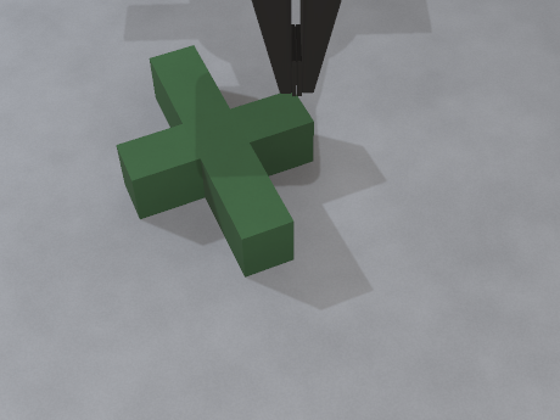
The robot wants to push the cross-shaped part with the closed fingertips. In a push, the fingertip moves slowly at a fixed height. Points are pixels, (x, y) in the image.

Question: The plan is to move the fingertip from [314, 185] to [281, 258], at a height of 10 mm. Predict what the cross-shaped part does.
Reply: It slides, and turns clockwise by about 10° (seen from above).
